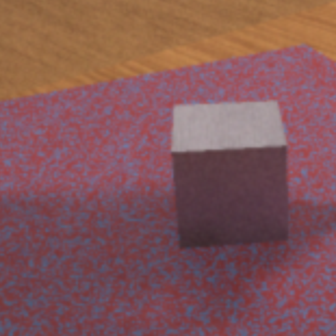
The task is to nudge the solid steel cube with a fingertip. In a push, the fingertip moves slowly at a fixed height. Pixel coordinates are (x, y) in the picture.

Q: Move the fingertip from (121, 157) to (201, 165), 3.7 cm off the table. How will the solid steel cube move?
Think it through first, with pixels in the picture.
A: In the picture, it goes mostly right.
The center of mass is at (230, 171). Projected to the push's height, it's at (228, 141).
The push's line passes below the center of mass.
Pushing right, below the center of mass, turns it counterclockwise.
Answer: It slides, and turns counterclockwise by about 20° (seen from above).
